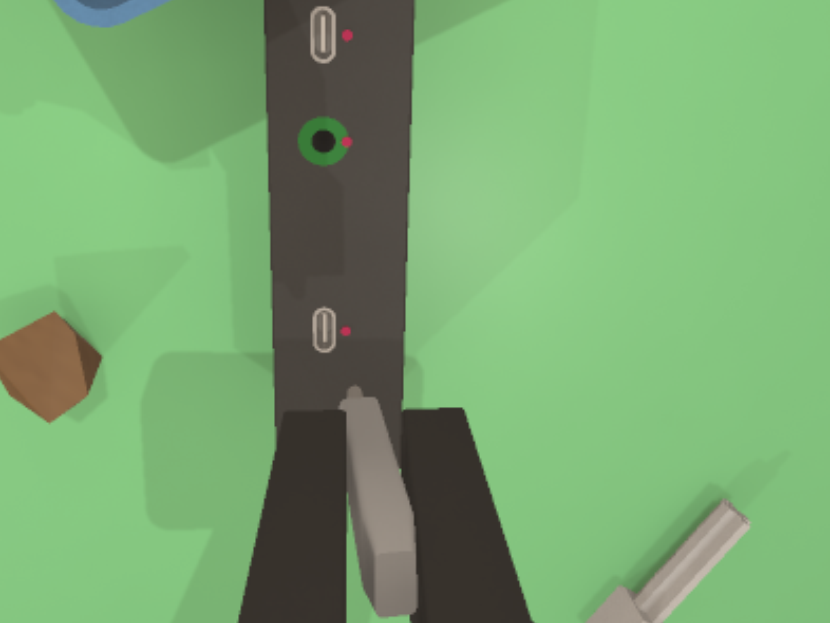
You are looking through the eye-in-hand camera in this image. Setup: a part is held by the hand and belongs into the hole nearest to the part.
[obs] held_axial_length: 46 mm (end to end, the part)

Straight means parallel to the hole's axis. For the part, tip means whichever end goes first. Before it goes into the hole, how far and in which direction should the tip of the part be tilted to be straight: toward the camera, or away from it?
12° toward the camera
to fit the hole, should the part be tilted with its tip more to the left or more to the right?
right
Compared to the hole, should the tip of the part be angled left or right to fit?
Right.
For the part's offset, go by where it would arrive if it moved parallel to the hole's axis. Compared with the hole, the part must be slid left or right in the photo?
Left
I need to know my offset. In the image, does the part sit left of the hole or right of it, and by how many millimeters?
Right of it, 6.0 mm
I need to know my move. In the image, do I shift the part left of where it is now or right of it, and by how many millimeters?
Left of it, 6.0 mm
